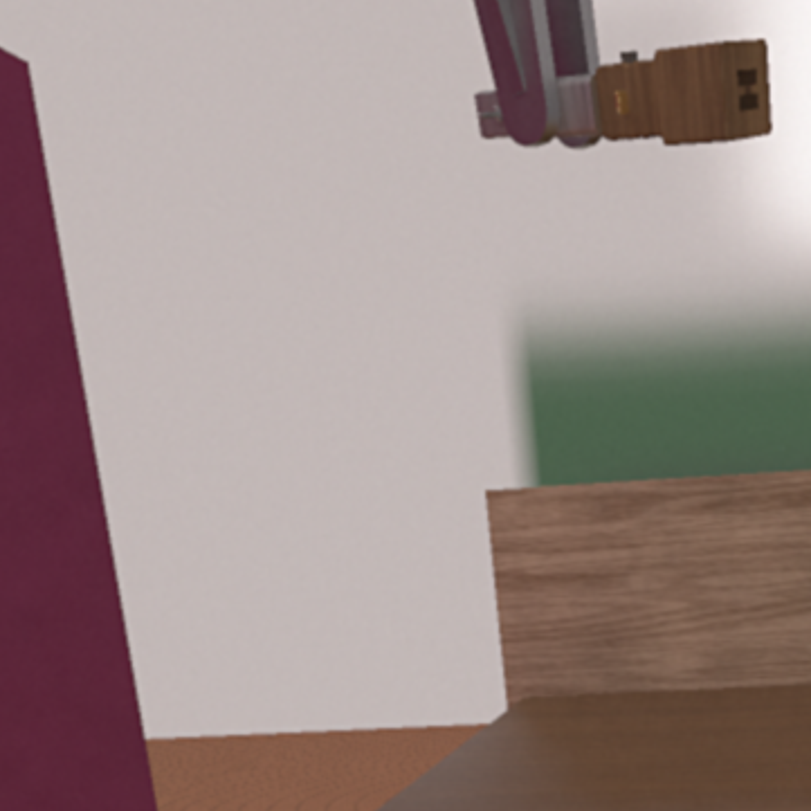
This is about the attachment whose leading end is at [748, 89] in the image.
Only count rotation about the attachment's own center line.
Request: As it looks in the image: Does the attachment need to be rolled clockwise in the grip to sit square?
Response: yes

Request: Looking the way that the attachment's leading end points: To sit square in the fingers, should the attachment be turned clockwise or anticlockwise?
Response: anticlockwise
